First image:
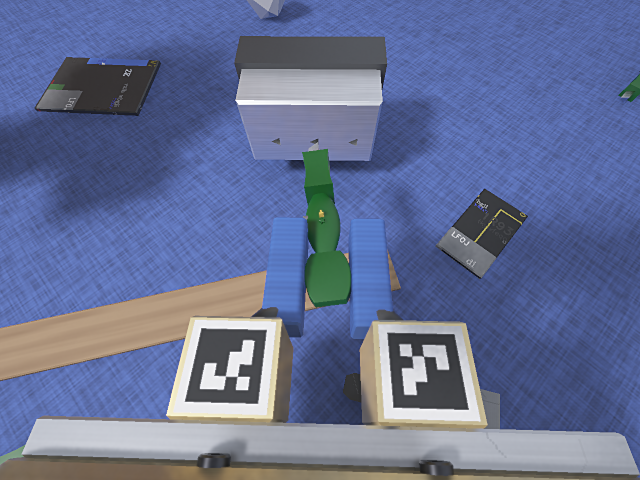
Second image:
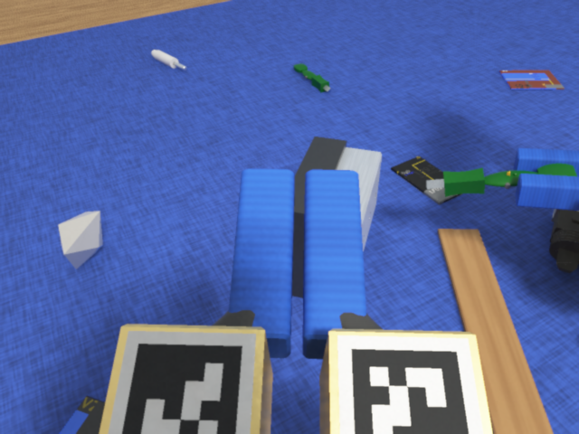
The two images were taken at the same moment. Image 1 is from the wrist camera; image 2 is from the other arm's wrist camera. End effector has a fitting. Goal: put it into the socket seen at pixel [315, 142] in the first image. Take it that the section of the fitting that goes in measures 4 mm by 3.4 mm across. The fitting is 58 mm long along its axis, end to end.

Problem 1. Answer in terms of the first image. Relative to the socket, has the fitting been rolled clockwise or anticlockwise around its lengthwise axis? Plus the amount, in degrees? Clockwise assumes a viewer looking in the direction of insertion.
Hard to tell from this view: probably between 11° clockwise and 25° anticlockwise. A closer look or another angle would help.

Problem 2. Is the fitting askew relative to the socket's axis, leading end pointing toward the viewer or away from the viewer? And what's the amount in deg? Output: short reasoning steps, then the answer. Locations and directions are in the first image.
If it were straight, the fitting would be seen about 48° from end-on
It's seen about 35° from end-on
Its back end leans 48 - 35 = 13° toward the viewer, so its leading end points away from the viewer
Answer: 13° away

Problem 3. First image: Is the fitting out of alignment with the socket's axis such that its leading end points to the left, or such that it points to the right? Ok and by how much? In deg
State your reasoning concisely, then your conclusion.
Leading end at (315, 147)
50 mm back along its center line: (327, 272)
If it were straight, that would be at (308, 291)
The difference has a component of 16.8 px to the right
At about 3.93 px/mm, that's 16.8 / 3.93 = 4.3 mm
Its back end leans asin(4.3 / 50) = 5° that way, so its leading end points to the left
Answer: 5° left

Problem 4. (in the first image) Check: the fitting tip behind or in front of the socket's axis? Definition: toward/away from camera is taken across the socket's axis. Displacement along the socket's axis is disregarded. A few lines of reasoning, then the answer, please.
The first image: leading end at (315, 147), socket at (315, 142)
The second image: leading end at (426, 185), socket at (370, 216)
Let g be the gap along the axis, d the offset away from the first image's camera, and s the offset to the right in the first image
s ≈ 0.0 mm
In the first image it looks 1.7 mm out along the axis: 0.73 g + 0.68 d = 1.7
In the second image it looks 22.1 mm out along the axis: 1.0 g + 0.05 d + 0.06 s = 22.1
Solving: g = 23.2 mm, d = -22.4 mm
Answer: In front

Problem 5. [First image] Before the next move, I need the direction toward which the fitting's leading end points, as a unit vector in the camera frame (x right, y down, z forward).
[-0.07, -0.80, 0.60]

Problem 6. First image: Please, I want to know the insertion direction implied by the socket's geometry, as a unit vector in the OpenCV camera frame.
[0.02, -0.91, 0.41]

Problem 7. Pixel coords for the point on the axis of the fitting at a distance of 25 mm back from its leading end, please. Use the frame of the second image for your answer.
(487, 180)

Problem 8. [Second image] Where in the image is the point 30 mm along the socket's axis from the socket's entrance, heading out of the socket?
(433, 227)

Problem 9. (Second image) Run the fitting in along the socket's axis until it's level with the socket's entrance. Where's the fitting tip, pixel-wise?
(374, 177)

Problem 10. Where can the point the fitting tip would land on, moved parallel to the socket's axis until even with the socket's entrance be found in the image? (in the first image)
(317, 98)

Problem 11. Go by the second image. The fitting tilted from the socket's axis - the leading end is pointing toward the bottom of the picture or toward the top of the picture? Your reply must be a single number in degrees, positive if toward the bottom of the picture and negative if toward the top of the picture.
14

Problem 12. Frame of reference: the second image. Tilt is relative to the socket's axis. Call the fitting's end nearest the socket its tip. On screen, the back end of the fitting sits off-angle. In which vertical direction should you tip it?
Down
